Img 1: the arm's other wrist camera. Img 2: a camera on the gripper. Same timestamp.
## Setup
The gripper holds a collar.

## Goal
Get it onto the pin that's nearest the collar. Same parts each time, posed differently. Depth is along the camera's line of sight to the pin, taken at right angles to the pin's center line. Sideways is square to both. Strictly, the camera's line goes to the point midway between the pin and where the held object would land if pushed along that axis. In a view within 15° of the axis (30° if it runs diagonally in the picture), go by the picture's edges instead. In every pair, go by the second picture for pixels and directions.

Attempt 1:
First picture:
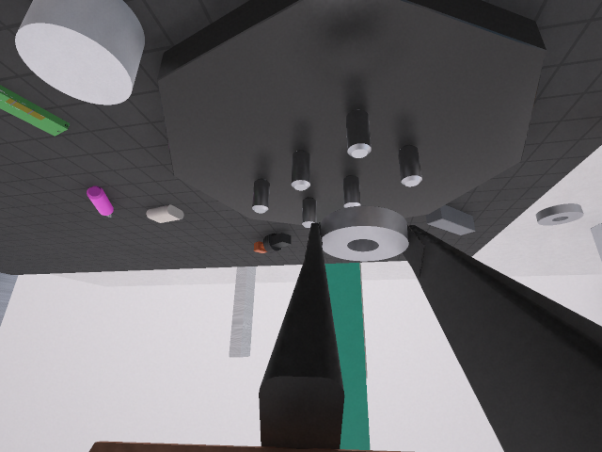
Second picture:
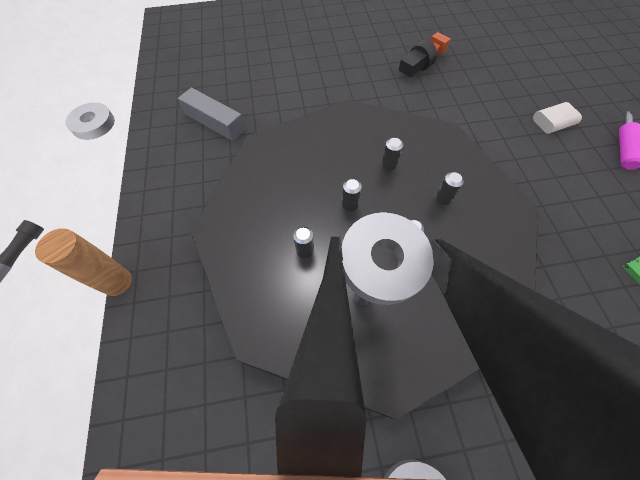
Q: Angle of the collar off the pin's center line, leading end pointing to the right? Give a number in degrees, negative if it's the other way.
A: -5
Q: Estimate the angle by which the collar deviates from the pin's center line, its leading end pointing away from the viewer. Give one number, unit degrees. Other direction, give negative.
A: 4
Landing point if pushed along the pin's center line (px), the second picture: (370, 292)

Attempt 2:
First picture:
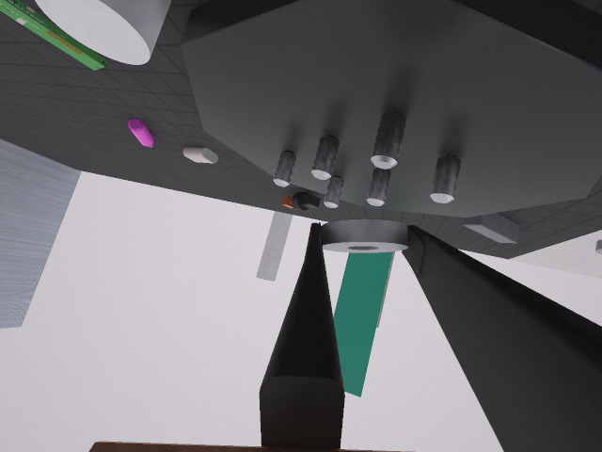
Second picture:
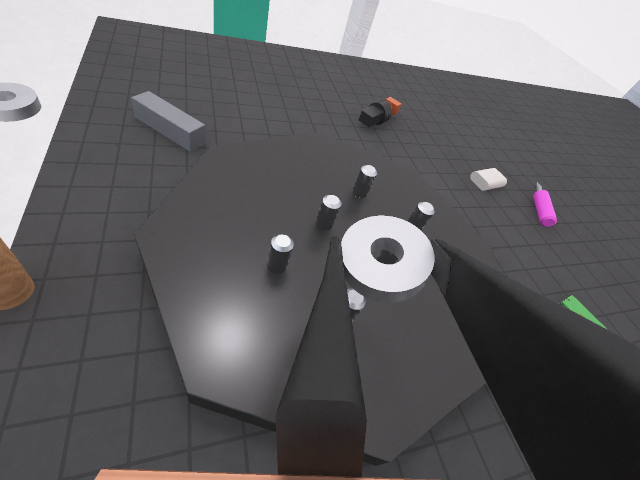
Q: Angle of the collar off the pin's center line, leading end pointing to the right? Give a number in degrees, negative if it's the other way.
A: 10
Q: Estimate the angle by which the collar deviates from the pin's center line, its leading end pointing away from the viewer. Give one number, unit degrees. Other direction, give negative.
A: 9
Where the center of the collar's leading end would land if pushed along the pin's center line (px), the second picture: (360, 297)

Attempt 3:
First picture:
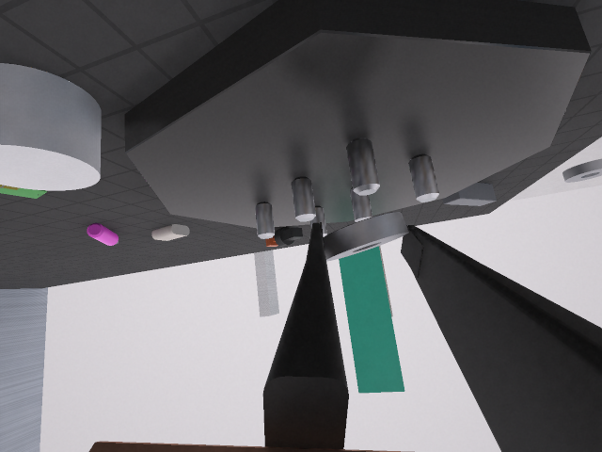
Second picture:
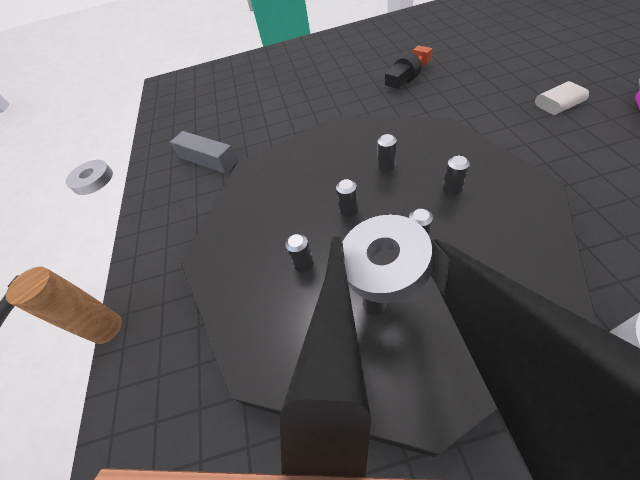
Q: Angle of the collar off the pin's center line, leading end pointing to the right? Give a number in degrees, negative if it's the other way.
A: 11
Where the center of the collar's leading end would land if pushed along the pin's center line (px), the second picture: (386, 280)
